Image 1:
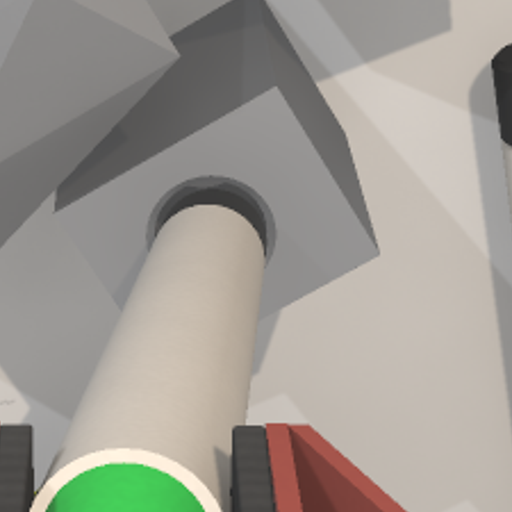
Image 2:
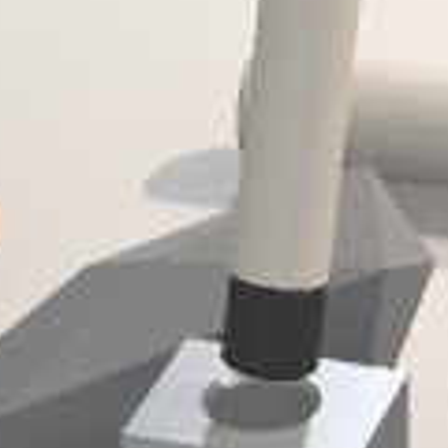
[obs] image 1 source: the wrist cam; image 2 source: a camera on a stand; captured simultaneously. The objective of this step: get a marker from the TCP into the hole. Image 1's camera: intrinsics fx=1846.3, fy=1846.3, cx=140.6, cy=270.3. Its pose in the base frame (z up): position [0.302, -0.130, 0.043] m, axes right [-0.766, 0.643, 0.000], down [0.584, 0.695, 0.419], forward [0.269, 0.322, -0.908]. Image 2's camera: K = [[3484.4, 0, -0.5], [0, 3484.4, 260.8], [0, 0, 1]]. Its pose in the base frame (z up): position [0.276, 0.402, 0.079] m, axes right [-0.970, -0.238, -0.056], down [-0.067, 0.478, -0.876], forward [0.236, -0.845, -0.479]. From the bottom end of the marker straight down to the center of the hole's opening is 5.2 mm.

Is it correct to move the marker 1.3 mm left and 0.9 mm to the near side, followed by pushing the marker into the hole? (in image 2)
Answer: No. Tilt the marker's tail end 7° left and 13° to the near side, pivoting on its leading end. Then make that move, and slide it straight in.
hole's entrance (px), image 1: [211, 236]
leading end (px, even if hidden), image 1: [213, 241]
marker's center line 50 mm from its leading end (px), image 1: [191, 319]
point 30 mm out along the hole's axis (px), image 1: [219, 332]
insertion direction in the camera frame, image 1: [0.00, -0.42, 0.91]
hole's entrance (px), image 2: [261, 400]
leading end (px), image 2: [268, 367]
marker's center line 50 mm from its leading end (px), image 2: [304, 45]
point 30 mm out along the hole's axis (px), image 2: [256, 226]
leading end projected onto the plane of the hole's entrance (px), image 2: [269, 397]
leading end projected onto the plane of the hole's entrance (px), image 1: [212, 226]
